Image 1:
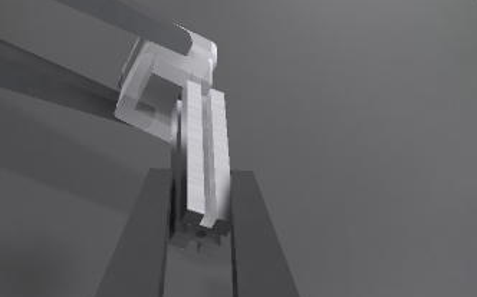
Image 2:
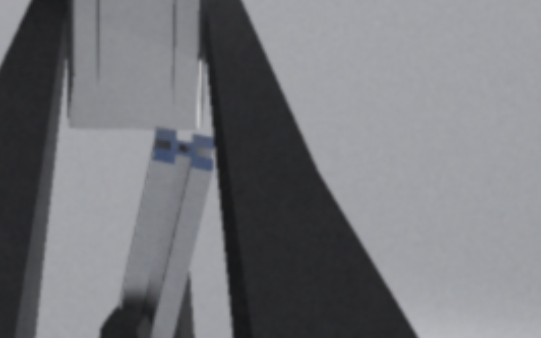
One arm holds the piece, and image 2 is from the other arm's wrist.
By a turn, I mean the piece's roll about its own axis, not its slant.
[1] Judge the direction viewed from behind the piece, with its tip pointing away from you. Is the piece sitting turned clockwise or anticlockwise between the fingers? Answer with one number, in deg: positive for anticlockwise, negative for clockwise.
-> -22
